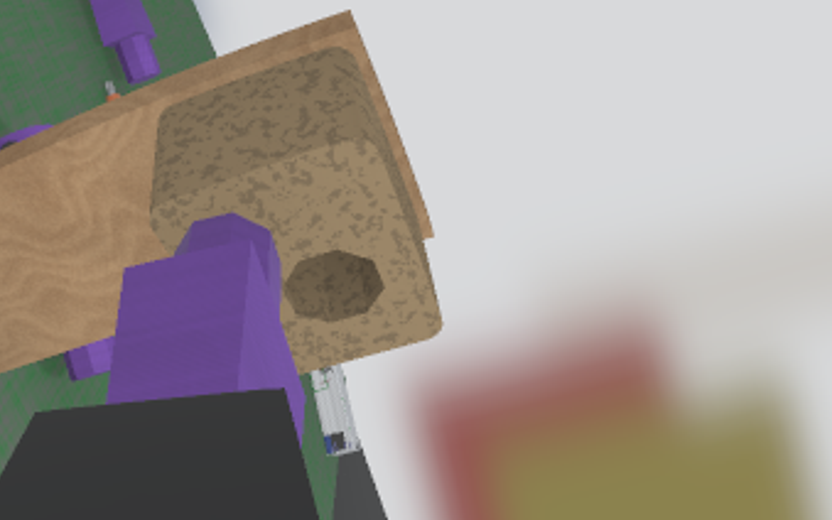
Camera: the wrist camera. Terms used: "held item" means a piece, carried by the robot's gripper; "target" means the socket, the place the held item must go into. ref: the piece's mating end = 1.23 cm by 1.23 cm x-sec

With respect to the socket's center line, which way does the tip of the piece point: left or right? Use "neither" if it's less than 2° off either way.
Right

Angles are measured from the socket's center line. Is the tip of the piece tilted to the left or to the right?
The tip is tilted to the right.

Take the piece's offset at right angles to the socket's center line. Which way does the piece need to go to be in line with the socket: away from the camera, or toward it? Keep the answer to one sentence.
It needs to go away from the camera.

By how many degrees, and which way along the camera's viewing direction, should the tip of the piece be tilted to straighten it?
8° toward the camera

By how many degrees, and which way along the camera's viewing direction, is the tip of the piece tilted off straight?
8° away from the camera

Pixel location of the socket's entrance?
[333, 287]

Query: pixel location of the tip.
[228, 254]

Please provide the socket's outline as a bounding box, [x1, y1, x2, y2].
[284, 251, 383, 321]

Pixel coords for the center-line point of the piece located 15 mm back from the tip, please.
[220, 331]

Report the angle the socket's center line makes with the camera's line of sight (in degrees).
45

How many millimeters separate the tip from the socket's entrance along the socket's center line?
7.2 mm

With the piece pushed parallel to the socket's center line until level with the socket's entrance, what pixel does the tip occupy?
[227, 217]

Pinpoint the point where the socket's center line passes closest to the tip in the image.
[338, 325]
